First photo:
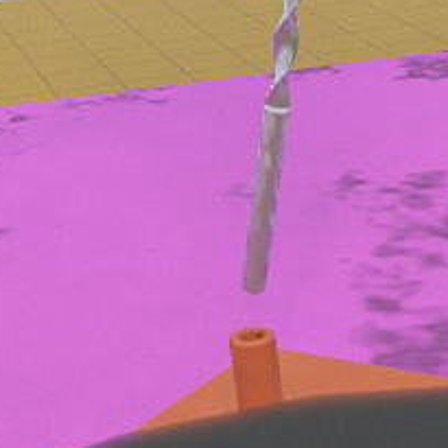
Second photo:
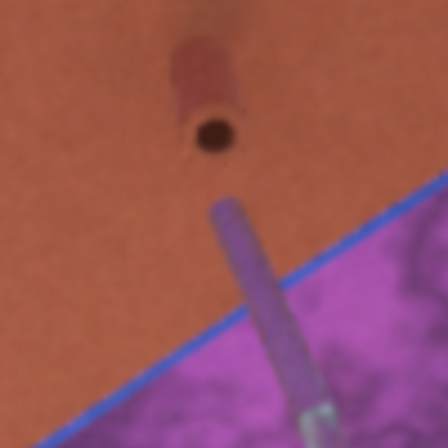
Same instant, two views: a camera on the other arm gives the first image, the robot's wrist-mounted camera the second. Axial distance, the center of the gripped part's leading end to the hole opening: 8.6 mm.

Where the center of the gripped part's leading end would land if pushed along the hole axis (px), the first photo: (259, 342)
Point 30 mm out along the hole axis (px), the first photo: (226, 143)
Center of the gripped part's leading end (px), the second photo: (225, 210)
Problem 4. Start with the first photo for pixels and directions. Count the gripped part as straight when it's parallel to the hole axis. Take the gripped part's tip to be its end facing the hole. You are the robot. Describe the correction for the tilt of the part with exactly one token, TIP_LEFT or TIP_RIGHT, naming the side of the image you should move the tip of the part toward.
TIP_RIGHT
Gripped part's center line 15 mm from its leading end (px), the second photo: (271, 314)
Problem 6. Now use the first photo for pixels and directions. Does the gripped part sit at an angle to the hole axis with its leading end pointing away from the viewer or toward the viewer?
Away
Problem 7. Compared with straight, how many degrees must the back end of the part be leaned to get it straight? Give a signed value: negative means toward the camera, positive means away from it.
+8°
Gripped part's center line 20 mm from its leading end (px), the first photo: (269, 163)
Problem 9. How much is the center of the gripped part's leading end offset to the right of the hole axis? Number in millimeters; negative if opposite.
1.1
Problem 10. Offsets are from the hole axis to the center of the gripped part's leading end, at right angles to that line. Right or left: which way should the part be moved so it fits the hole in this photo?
left
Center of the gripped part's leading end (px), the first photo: (252, 289)
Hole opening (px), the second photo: (216, 137)
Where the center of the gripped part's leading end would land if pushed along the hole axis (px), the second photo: (217, 170)
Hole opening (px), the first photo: (251, 334)
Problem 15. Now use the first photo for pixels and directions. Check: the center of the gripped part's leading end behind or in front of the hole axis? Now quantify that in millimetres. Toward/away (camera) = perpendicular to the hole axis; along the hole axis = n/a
In front, 3.4 mm
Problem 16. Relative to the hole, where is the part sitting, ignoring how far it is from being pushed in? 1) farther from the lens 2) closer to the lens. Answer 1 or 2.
2
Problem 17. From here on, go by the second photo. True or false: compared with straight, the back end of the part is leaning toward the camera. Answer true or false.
false
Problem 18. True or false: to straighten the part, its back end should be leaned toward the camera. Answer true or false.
true
